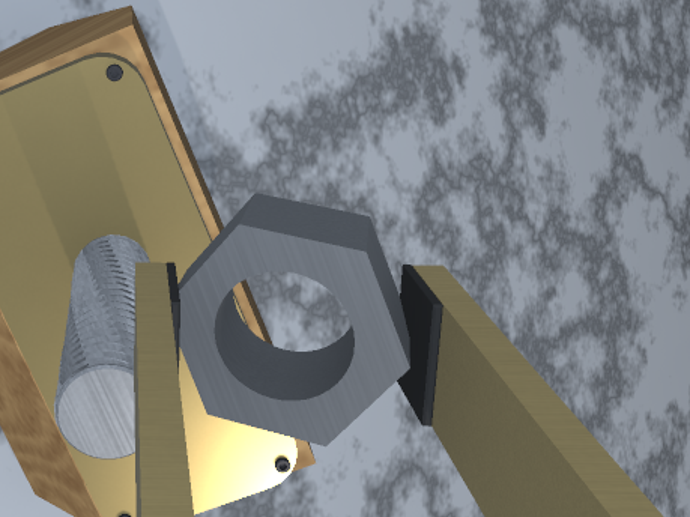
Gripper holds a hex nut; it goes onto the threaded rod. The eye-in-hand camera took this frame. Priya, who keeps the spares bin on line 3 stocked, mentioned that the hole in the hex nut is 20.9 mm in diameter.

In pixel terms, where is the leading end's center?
(295, 293)
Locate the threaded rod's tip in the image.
(108, 414)
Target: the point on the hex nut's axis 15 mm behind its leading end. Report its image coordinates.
(284, 331)
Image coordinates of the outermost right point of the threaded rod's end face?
(157, 407)
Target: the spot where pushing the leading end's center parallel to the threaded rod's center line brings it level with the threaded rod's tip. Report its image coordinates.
(288, 278)
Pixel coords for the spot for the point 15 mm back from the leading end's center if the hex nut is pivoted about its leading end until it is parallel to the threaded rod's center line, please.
(312, 334)
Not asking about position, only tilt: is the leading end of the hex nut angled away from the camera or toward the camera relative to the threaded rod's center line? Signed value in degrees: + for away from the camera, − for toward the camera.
3.6
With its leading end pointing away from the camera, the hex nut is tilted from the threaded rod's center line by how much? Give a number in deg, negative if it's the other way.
3.6
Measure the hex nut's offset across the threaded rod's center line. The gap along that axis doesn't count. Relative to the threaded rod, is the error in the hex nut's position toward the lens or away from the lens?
Toward the lens
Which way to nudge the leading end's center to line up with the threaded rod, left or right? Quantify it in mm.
left, 35 mm
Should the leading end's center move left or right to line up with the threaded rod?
left
